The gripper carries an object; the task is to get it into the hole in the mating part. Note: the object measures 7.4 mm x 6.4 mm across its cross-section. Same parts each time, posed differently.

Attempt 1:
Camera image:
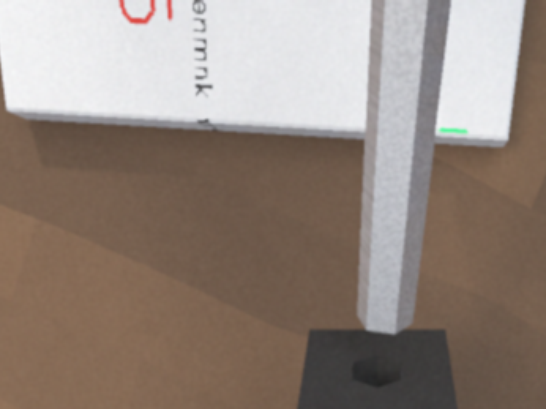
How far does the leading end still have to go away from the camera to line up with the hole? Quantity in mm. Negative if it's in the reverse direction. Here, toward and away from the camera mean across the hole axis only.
-2.1

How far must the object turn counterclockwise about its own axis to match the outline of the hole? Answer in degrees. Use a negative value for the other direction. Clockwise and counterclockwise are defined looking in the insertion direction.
-20
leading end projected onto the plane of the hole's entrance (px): [384, 362]

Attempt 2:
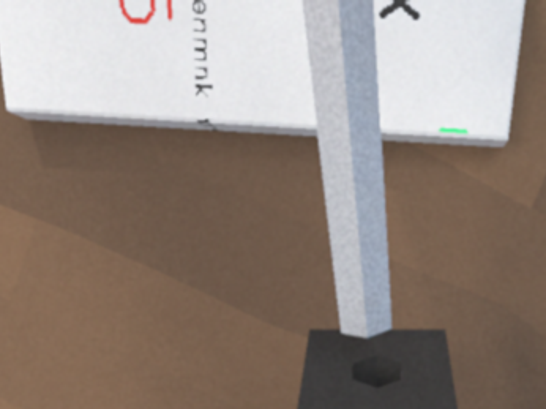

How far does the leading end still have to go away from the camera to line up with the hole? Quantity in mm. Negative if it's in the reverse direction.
-0.6

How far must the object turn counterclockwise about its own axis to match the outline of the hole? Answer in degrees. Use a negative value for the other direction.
-4
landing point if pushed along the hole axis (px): [366, 368]

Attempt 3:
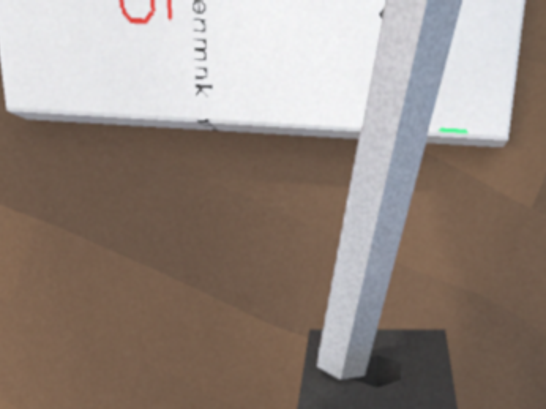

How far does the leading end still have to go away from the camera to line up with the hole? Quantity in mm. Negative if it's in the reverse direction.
-0.3

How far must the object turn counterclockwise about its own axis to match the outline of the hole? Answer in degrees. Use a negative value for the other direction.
0
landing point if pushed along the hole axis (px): [341, 370]

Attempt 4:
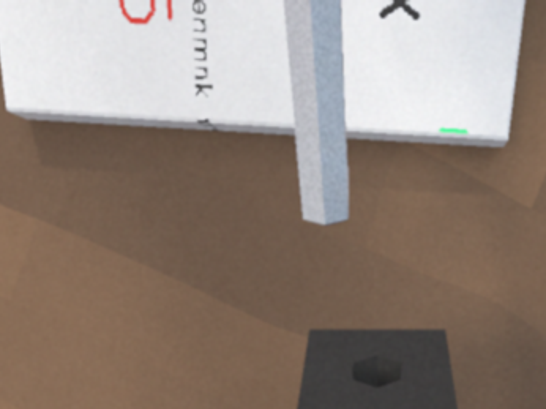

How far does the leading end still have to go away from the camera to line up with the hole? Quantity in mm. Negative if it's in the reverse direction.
-20.4

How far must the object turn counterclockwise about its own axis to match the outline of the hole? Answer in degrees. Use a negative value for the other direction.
0
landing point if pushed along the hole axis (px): [331, 298]

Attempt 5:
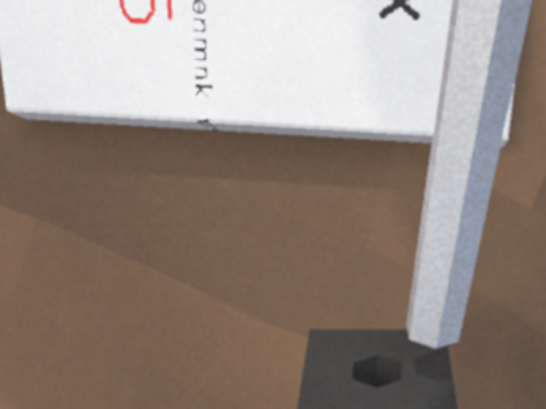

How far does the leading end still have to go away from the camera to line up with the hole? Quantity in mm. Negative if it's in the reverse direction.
-0.8

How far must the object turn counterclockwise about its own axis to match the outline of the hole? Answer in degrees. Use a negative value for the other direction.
-3
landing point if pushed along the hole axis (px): [428, 369]

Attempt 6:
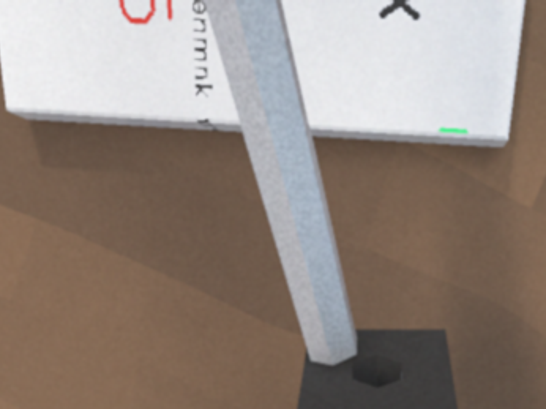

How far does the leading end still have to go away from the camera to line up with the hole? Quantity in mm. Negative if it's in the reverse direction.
-3.8

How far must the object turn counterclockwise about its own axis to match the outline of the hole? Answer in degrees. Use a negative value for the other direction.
0
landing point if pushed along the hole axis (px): [335, 356]

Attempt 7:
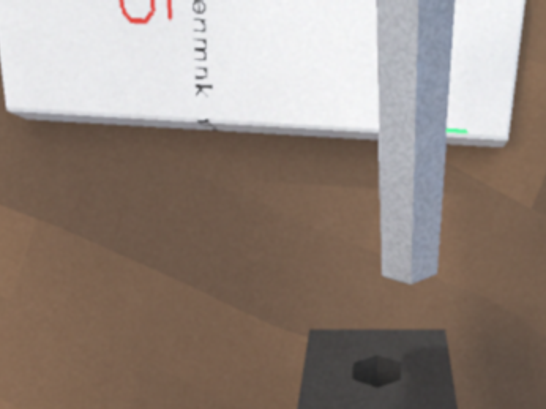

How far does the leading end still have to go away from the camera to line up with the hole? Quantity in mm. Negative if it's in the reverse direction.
-0.4

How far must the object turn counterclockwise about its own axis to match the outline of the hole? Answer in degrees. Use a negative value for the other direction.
-2
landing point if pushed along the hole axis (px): [404, 369]

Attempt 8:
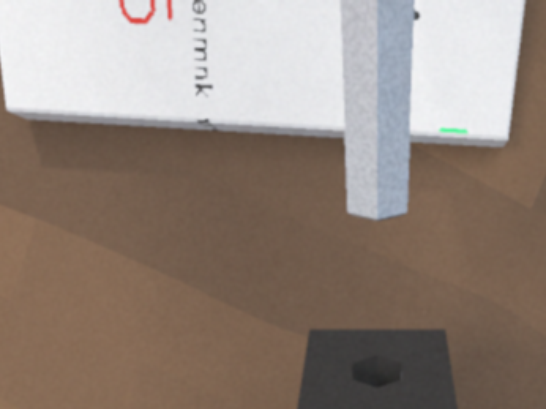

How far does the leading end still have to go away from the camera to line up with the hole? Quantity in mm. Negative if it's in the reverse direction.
0.0

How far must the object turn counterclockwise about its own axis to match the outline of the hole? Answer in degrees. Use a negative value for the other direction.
0
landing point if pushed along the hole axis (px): [377, 370]
